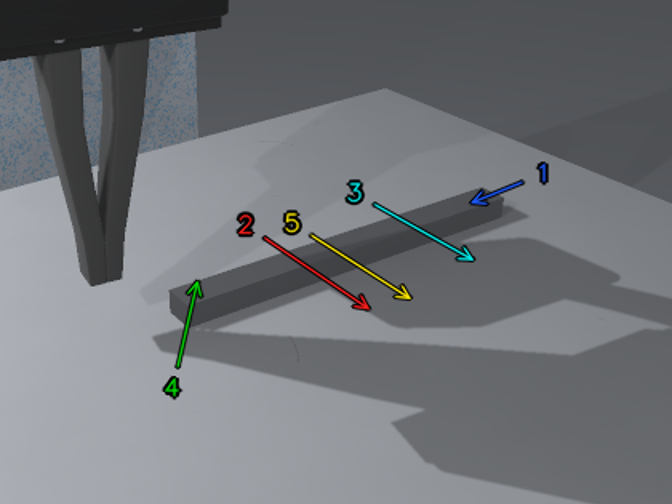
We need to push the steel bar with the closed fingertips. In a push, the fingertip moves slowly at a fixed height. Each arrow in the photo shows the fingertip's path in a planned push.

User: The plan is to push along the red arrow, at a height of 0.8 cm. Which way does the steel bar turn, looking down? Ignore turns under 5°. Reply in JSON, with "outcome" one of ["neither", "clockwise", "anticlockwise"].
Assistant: {"outcome": "anticlockwise"}
